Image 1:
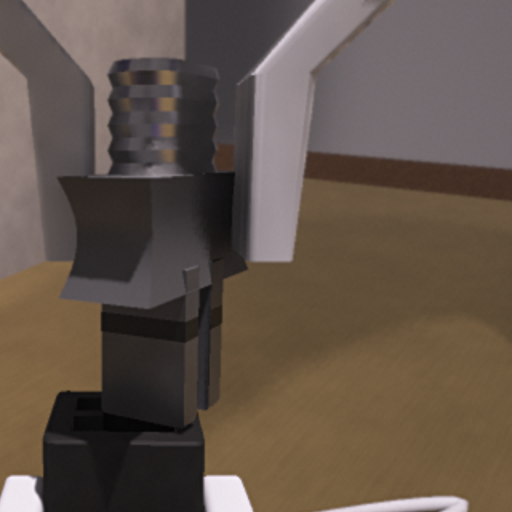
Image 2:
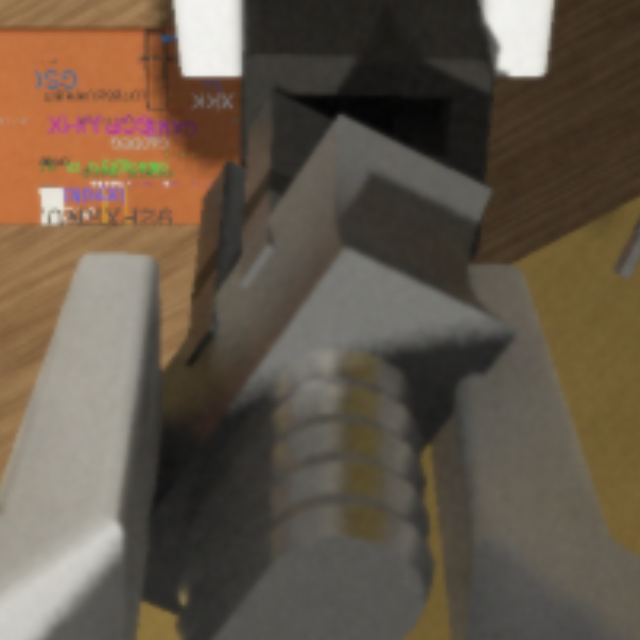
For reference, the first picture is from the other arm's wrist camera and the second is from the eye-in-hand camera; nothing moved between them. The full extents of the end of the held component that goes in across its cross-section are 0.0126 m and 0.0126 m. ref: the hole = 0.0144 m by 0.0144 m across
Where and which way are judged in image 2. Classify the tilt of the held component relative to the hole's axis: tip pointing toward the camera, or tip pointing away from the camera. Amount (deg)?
0.6° away
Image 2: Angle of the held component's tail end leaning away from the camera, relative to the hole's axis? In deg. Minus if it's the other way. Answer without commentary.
-0.6
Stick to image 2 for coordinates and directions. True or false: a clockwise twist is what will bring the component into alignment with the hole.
False
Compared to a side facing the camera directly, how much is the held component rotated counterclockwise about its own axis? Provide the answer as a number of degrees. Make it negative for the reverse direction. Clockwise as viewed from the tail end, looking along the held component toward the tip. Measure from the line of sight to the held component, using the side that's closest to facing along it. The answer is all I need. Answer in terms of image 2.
-29.6
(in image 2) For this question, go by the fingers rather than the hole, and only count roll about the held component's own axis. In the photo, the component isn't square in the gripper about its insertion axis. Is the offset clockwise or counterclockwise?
Clockwise
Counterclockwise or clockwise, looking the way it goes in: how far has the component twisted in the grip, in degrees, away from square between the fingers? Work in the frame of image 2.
clockwise, 28.5 degrees
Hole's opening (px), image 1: (124, 413)
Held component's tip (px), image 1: (161, 407)
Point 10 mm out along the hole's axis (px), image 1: (124, 346)
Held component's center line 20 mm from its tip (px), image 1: (163, 270)
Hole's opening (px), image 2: (363, 165)
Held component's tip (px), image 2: (301, 172)
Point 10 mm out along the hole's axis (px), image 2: (368, 237)
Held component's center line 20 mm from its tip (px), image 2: (300, 328)
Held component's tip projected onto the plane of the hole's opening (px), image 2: (301, 166)
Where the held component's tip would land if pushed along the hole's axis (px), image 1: (161, 413)
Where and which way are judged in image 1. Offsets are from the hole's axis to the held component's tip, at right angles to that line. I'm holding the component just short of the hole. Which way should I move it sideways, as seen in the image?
Left.
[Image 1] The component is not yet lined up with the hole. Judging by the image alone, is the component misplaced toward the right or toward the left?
Toward the right
